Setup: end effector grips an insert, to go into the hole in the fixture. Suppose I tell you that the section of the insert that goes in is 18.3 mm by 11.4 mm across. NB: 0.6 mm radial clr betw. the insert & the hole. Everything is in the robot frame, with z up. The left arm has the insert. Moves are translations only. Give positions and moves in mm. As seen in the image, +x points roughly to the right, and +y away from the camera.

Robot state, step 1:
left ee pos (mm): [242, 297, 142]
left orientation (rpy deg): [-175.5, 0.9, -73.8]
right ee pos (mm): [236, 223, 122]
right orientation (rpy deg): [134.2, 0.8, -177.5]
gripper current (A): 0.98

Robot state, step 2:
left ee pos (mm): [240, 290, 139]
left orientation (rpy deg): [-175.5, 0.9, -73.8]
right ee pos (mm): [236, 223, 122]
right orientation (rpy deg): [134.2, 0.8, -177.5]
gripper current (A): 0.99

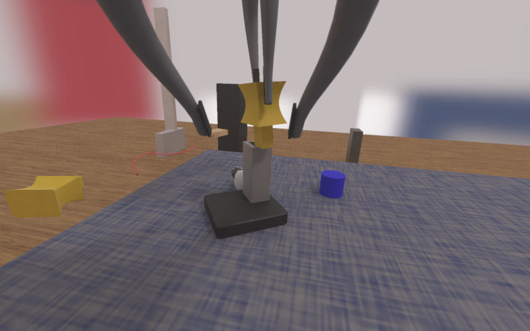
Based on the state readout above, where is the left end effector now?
[240, 290, 139]
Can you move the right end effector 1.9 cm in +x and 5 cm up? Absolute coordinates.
[255, 223, 172]
